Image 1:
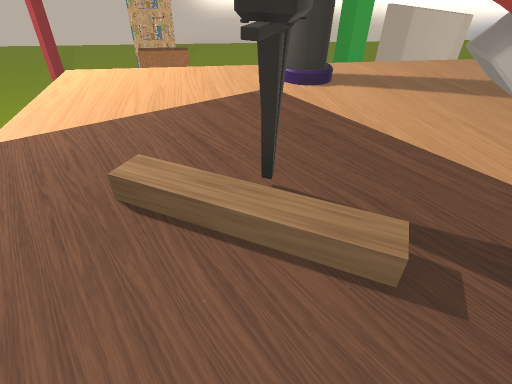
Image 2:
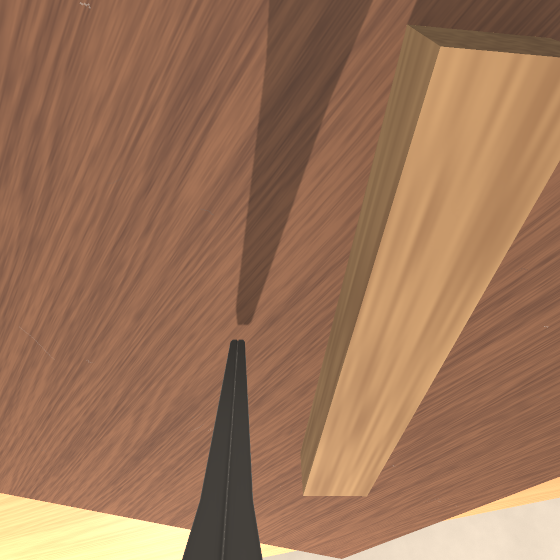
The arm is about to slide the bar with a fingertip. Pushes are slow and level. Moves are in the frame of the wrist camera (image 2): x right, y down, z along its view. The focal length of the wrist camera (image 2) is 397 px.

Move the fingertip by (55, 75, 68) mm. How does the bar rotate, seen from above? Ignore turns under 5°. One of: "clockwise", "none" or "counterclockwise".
counterclockwise
